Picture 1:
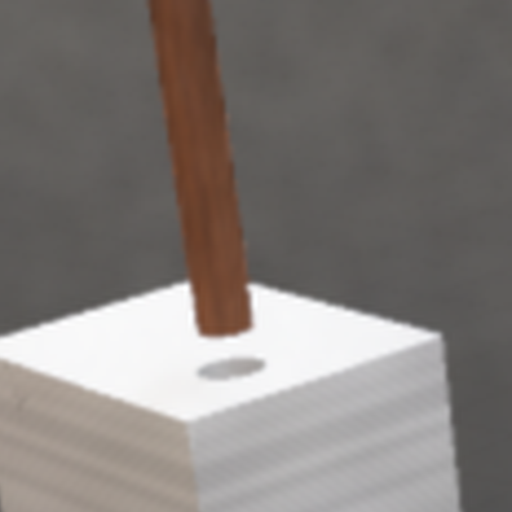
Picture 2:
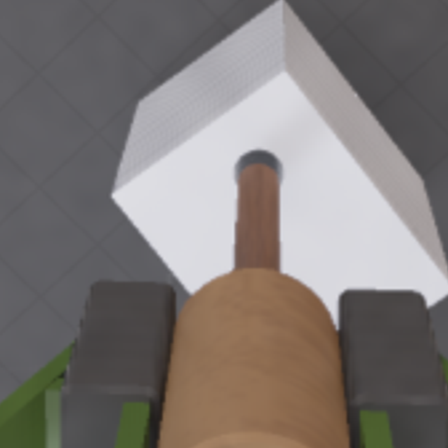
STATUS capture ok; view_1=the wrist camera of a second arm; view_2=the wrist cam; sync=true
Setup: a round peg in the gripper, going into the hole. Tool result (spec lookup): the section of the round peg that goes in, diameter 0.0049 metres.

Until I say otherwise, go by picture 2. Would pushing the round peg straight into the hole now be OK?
Yes. It's lined up and straight, so slide it straight in.
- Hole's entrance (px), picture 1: [231, 368]
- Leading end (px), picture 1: [225, 329]
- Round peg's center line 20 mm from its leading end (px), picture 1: [192, 94]
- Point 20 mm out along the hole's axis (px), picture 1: [198, 136]
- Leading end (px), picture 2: [258, 183]
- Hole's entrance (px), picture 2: [258, 173]
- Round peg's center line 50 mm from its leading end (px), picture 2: [254, 407]
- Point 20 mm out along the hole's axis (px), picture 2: [257, 241]
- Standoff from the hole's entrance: 3.5 mm
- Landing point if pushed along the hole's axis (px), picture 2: [258, 173]
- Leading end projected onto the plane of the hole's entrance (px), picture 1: [231, 368]
